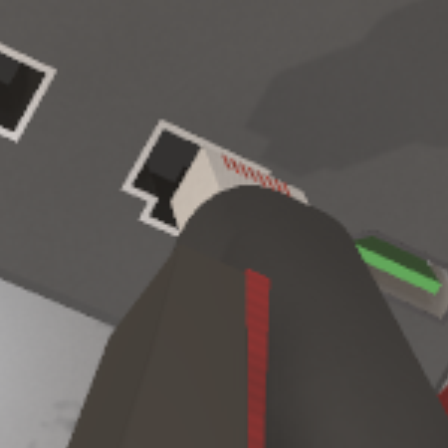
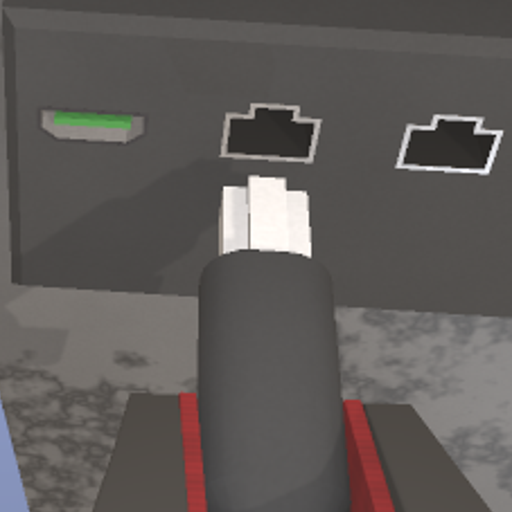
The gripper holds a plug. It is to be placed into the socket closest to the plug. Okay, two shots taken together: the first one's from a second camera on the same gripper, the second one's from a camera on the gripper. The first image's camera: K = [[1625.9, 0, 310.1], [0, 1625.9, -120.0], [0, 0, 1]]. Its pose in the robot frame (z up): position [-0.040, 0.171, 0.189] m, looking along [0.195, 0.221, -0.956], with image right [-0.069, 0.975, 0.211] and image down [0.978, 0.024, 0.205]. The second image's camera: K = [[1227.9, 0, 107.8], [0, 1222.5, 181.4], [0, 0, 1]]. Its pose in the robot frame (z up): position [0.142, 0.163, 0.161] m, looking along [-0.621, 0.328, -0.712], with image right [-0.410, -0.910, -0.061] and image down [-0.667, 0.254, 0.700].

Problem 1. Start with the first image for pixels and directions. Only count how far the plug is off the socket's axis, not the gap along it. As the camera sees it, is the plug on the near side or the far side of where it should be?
the near side
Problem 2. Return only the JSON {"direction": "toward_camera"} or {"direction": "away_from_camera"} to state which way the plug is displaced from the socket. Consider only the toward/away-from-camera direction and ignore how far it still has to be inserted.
{"direction": "toward_camera"}
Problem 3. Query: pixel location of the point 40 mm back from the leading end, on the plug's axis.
(323, 408)
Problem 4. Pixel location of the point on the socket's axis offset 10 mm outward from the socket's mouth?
(211, 218)
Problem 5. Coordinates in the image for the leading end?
(236, 195)
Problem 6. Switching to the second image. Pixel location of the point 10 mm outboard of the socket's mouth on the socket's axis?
(272, 186)
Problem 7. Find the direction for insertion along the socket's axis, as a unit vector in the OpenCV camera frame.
[0.06, -0.70, 0.71]
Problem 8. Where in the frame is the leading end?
(262, 204)
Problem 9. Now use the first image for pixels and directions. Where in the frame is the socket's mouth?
(196, 180)
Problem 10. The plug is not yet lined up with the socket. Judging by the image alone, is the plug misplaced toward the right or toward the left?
Toward the right
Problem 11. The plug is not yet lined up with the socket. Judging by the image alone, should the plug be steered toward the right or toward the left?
Toward the left
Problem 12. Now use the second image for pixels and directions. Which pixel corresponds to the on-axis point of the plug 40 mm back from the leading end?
(270, 442)
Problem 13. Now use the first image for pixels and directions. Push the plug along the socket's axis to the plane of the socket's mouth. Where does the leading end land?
(220, 157)
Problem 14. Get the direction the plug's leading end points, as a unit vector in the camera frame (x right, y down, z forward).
[-0.21, -0.22, 0.95]
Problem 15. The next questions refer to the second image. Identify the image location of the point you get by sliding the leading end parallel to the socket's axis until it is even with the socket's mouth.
(260, 154)
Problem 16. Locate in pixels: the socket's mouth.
(269, 138)
